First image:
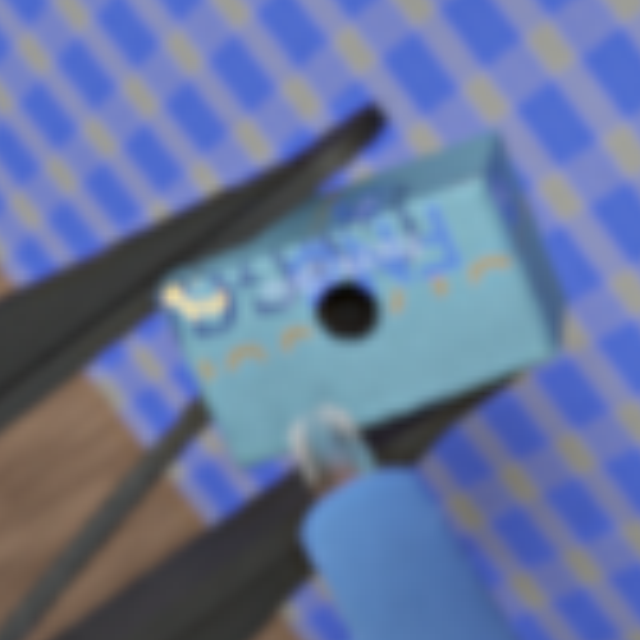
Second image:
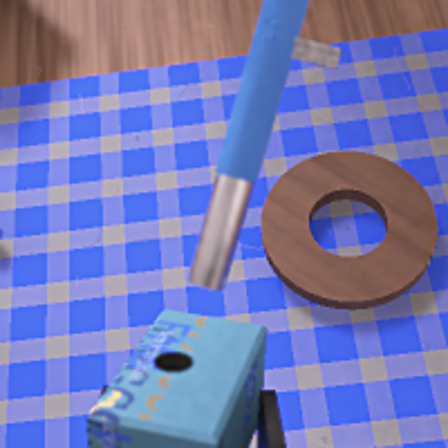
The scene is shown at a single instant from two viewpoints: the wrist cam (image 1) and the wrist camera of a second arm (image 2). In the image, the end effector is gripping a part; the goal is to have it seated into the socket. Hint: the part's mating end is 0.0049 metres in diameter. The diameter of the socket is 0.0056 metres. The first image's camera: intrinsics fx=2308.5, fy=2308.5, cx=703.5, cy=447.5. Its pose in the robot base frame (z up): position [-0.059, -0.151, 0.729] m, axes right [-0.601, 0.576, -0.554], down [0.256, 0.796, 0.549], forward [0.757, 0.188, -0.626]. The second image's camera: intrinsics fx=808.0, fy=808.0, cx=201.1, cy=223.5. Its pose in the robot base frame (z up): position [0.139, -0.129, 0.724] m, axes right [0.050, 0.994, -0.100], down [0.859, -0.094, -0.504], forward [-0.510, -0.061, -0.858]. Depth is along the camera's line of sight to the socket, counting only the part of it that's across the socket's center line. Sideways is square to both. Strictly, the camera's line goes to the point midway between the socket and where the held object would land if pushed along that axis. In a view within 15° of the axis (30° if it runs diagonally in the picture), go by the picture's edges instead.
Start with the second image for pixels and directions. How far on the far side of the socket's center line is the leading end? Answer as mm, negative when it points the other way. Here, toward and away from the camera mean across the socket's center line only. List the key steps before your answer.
The second image: leading end at [205, 285], socket at [173, 361]
The first image: leading end at [321, 434], socket at [347, 311]
Let g be the gap along the axis, d the offset away from the second image's camera, and s the offset to the right in the second image
s ≈ 3.9 mm
In the second image it looks 9.5 mm out along the axis: 0.85 g + 0.53 d - 0.01 s = 9.5
In the first image it looks 9.5 mm out along the axis: 0.36 g - 0.82 d + 0.45 s = 9.5
Solving: g = 13.4 mm, d = -3.5 mm
Answer: -3.5

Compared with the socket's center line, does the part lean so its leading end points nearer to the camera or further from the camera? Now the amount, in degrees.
Nearer, 15°

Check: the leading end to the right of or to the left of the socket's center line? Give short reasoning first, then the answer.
Leading end at [205, 285], socket at [173, 361]
Gap along the axis ≈ 13.5 mm
Pushed straight in, it lands at [202, 377]
Its miss has a component of 29.5 px to the right
Scale that way ≈ 7.49 px/mm
Offset = 29.5 / 7.49 = 3.9 mm
Answer: Right

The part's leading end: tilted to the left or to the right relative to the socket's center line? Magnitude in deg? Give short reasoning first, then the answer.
Leading end at [205, 285]
30 mm back along its center line: [272, 50]
If it were straight, that would be at [213, 42]
The difference has a component of 63.1 px to the right
At about 8.6 px/mm, that's 63.1 / 8.6 = 7.3 mm
Its back end leans asin(7.3 / 30) = 14° that way, so its leading end points to the left
Answer: Left, 14°
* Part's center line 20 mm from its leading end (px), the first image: [384, 547]
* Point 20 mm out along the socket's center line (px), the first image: [310, 402]
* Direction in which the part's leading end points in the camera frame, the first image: [-0.36, -0.40, 0.84]
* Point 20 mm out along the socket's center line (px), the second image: [175, 225]
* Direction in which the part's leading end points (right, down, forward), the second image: [-0.27, 0.96, 0.11]
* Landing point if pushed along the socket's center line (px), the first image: [345, 372]
